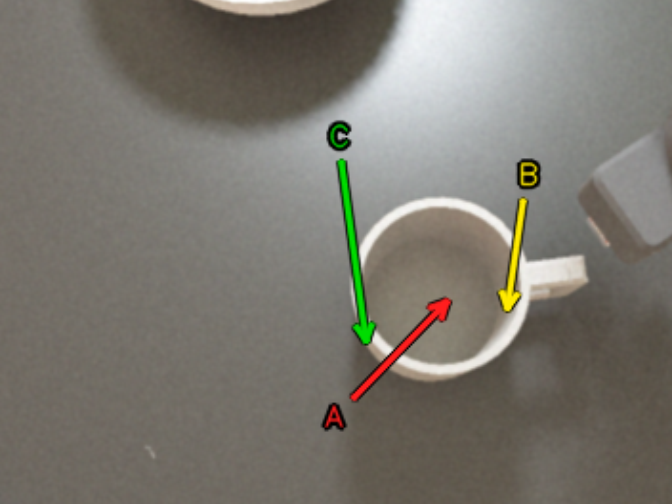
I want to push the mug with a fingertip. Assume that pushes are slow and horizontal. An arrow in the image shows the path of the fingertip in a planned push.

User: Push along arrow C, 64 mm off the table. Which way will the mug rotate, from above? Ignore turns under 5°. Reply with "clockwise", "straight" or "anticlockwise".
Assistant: anticlockwise
